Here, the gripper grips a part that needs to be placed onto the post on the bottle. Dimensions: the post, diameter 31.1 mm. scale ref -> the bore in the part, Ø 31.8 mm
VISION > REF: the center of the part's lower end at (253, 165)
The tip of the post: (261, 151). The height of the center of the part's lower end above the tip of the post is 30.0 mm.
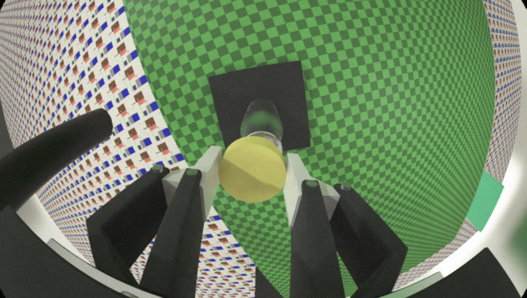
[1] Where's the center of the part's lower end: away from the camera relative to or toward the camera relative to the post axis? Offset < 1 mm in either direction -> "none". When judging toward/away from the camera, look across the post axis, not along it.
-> toward
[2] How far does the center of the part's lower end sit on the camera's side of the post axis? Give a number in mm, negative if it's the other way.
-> 4.9
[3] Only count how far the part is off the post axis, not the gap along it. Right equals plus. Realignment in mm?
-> 4.8 mm
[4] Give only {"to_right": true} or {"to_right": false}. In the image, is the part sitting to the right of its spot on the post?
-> {"to_right": false}
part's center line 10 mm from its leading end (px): (252, 174)
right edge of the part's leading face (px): (283, 166)
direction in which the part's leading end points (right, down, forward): [0.00, -0.40, 0.92]
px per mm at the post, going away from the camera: 1.2
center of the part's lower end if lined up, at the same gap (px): (261, 173)
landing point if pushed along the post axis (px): (255, 145)
